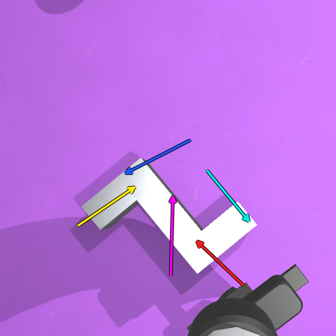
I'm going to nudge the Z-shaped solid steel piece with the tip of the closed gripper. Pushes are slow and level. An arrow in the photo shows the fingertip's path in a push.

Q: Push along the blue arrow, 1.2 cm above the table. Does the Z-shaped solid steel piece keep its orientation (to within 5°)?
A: No
